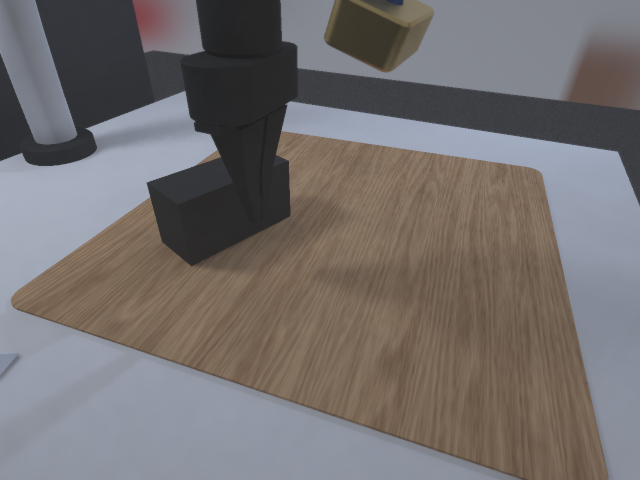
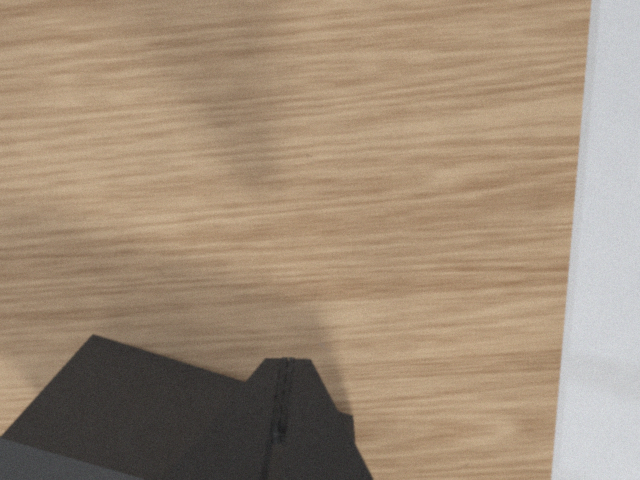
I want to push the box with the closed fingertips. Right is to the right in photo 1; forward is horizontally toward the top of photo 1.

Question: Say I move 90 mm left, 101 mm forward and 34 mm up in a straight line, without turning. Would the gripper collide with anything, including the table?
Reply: Yes
